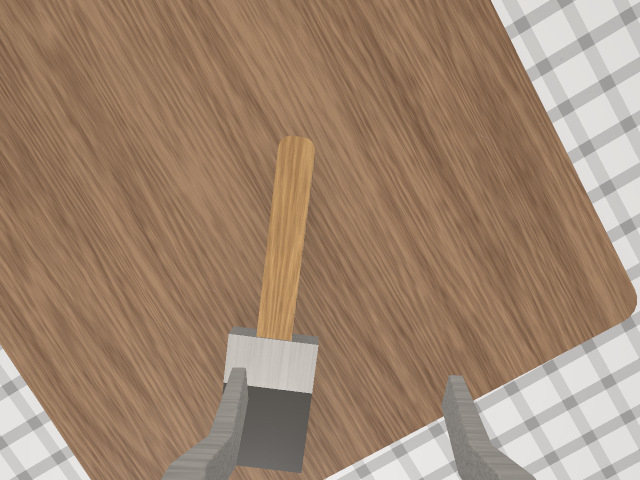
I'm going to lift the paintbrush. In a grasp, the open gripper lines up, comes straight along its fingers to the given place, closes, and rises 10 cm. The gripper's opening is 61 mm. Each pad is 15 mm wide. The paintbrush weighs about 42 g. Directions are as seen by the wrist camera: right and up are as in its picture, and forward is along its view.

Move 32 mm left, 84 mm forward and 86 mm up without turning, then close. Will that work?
Yes.

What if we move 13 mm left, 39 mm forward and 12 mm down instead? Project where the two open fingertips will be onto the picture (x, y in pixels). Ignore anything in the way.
[231, 383] and [385, 388]

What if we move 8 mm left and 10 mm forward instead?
[228, 374] and [412, 381]

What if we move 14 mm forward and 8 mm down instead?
[253, 393] and [433, 400]

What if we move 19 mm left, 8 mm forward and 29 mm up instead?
[193, 287] and [380, 293]

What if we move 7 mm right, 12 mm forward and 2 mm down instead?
[273, 380] and [456, 386]

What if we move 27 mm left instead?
[158, 384] and [356, 391]

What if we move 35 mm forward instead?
[261, 356] and [419, 361]

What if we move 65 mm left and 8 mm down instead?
[35, 411] and [233, 418]
